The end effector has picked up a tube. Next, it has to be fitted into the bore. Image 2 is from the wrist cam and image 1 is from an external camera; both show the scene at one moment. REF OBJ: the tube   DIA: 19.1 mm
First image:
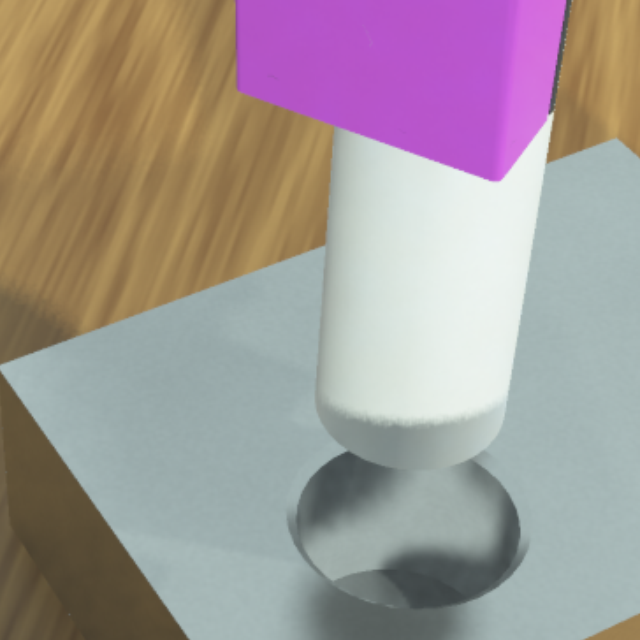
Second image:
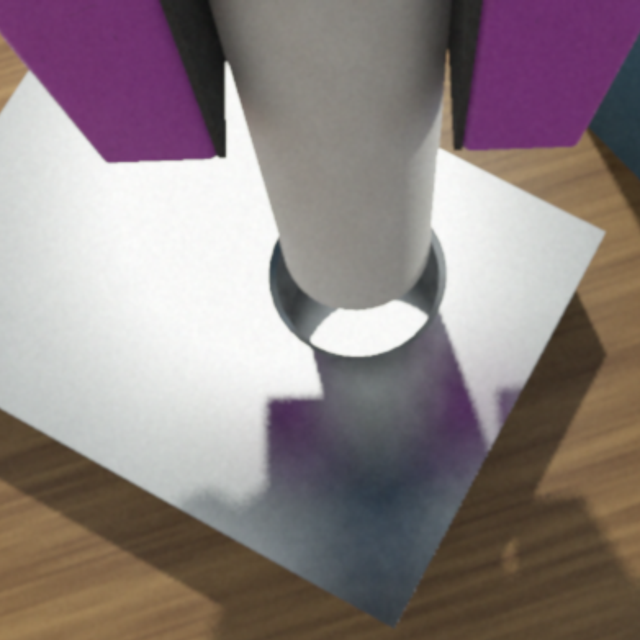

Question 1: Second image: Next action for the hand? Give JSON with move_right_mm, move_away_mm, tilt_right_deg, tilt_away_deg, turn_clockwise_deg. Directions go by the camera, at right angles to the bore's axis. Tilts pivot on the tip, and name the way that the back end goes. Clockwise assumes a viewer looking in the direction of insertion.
{"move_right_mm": -0.4, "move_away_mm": 1.2, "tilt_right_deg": 0, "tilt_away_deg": 0, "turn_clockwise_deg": 0}
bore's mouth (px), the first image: [408, 514]
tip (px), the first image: [409, 400]
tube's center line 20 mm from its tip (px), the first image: [427, 250]
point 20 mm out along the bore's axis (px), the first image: [424, 379]
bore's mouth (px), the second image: [357, 273]
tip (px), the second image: [356, 240]
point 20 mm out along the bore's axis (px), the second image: [351, 223]
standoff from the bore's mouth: 16.8 mm
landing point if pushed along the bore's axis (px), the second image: [360, 280]
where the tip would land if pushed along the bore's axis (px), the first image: [397, 512]
